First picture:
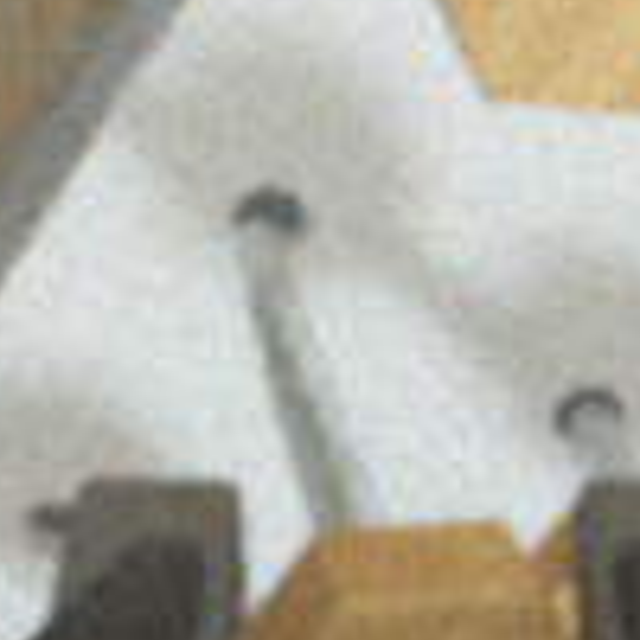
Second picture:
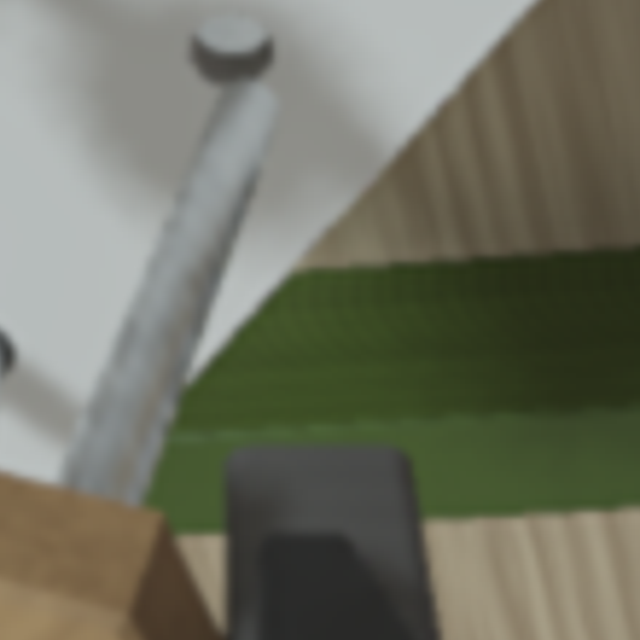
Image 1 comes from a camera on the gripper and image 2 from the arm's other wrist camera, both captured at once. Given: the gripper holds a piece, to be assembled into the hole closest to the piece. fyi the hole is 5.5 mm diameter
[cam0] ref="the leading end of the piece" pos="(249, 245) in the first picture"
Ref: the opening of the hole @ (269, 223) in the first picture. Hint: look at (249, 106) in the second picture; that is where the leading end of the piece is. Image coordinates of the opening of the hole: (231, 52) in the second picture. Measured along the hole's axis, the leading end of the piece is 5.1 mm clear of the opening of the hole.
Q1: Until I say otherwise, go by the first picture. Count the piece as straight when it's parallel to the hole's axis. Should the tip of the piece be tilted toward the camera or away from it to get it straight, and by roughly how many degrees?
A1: Away from the camera, 4°
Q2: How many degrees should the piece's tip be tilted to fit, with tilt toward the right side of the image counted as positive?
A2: 12°
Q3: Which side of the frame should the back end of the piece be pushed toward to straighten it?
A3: Left
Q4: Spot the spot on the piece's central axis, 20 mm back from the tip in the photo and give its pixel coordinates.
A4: (305, 401)
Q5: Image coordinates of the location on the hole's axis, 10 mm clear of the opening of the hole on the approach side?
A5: (265, 280)
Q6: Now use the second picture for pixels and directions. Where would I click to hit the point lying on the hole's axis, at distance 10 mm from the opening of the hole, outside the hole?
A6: (229, 147)
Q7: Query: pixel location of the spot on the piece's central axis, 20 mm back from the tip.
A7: (173, 300)
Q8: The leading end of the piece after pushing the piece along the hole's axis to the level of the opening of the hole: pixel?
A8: (249, 58)
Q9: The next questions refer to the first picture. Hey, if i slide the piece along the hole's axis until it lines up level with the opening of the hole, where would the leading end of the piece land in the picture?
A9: (252, 217)
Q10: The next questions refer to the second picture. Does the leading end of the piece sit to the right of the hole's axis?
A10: Yes
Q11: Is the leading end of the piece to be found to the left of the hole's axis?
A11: No
